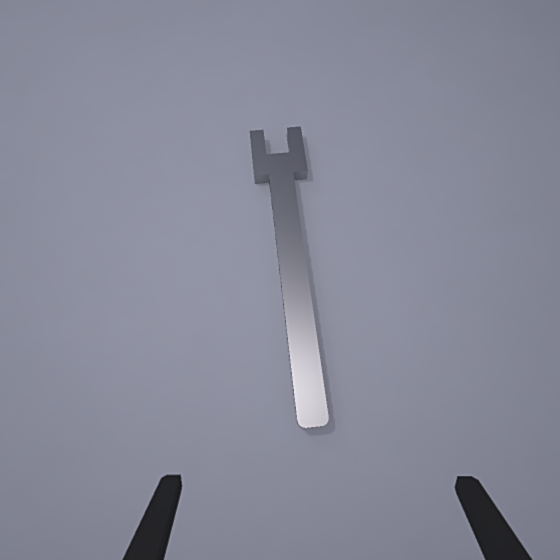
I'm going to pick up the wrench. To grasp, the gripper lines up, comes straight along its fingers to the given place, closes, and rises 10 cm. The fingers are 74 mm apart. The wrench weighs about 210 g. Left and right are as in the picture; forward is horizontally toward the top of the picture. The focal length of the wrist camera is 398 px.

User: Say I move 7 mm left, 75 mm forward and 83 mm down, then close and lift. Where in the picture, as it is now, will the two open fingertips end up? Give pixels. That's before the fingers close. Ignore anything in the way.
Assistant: [217, 308] and [356, 308]

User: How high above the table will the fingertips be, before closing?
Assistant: 6 mm

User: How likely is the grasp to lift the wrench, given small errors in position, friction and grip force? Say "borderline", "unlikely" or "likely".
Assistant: likely
